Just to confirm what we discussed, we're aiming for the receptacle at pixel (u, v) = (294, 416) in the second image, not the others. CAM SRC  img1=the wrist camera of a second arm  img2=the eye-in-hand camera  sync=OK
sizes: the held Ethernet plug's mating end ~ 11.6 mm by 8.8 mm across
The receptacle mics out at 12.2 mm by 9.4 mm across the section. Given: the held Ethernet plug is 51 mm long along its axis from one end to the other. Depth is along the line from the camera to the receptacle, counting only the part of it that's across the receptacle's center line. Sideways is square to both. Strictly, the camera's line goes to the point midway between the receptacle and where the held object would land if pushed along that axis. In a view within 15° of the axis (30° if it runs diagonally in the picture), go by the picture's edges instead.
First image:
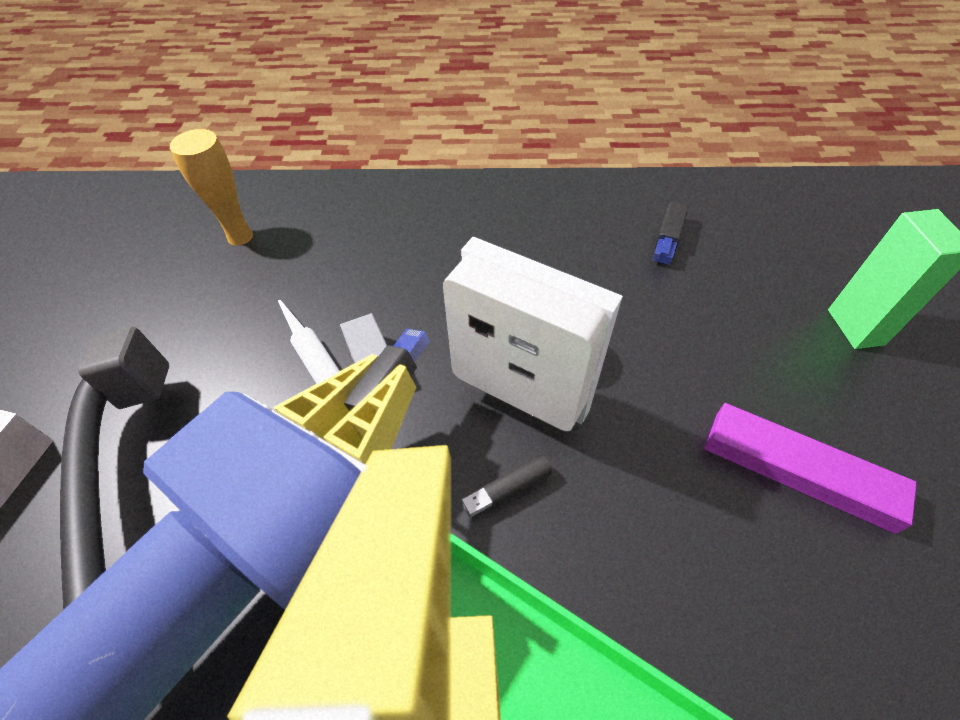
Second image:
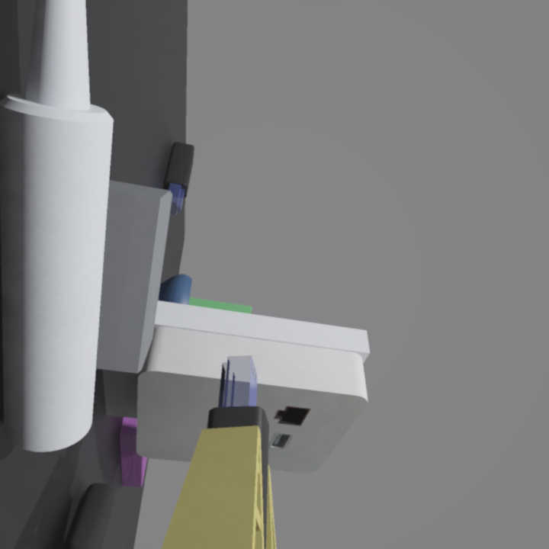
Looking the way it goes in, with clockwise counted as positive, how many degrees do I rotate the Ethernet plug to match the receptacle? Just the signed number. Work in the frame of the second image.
+19
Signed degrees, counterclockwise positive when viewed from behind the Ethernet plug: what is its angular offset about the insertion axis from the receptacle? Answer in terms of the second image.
+19
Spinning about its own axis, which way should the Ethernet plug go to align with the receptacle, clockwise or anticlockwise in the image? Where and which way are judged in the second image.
It should go clockwise.
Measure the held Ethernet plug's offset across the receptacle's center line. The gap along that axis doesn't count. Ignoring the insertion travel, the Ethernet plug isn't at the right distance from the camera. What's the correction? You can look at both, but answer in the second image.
Move it farther from the camera.
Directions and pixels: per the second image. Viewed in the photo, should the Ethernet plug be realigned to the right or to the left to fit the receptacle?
Right
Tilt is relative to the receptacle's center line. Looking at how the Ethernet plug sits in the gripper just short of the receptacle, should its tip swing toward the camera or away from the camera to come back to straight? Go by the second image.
Its tip should swing 4° away from the camera.
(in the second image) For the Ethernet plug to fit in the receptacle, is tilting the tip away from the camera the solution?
Yes
